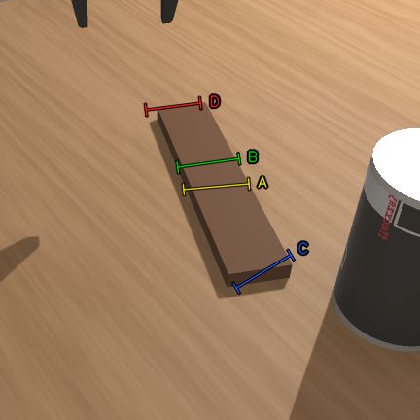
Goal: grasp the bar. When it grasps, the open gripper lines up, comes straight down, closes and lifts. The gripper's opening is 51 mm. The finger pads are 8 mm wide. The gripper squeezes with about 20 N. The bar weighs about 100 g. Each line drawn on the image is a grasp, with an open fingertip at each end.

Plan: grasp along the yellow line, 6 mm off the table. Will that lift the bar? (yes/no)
yes
